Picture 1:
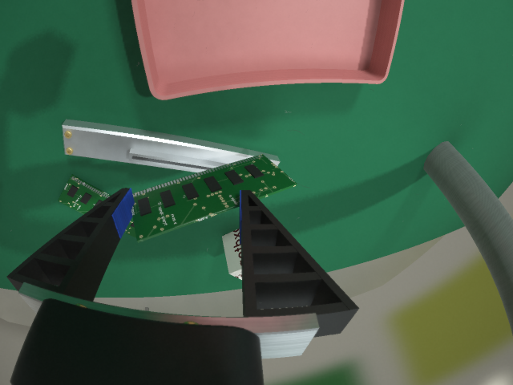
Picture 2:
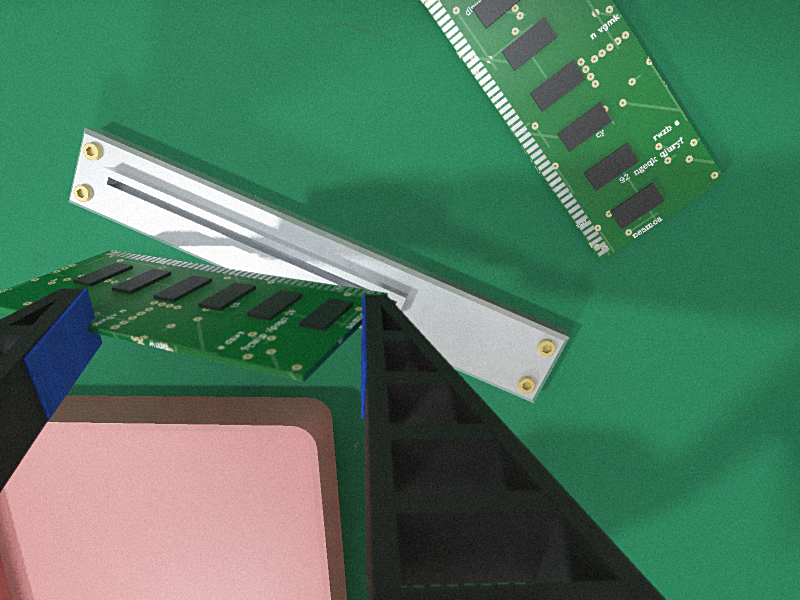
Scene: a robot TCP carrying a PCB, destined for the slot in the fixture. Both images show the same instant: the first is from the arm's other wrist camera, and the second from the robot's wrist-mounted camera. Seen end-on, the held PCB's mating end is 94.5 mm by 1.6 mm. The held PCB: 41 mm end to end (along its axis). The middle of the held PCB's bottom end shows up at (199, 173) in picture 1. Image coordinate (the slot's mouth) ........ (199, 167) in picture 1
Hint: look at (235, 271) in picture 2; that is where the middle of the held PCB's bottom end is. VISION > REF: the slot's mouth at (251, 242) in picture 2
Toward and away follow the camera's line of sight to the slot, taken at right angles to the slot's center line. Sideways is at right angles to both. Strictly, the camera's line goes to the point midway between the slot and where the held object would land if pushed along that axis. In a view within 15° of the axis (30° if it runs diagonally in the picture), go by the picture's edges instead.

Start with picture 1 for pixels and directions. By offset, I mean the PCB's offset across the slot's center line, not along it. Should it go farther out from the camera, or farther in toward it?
Farther out from the camera, 6.2 mm.
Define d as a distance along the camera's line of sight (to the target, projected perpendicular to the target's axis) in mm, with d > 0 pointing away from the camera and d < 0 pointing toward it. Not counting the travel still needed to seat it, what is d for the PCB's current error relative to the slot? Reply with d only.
-6.2
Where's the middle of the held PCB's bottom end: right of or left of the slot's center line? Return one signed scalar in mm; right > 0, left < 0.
-0.1
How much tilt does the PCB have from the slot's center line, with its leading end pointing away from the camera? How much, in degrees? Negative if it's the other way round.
11
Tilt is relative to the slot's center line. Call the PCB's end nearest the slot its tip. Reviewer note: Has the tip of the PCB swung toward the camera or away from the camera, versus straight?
The tip has swung 11° away from the camera.
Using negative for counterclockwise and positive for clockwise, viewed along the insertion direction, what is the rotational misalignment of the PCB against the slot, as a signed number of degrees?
-21°
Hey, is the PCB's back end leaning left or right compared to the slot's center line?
Right
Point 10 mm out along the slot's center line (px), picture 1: (200, 177)
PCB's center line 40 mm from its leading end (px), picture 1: (223, 210)
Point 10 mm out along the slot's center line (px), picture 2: (238, 248)
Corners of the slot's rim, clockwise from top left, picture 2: (112, 178), (392, 299), (389, 306), (111, 186)
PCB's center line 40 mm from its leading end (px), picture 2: (119, 334)
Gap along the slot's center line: 12.7 mm
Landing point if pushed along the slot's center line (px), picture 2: (252, 262)
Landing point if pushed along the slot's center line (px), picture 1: (198, 160)
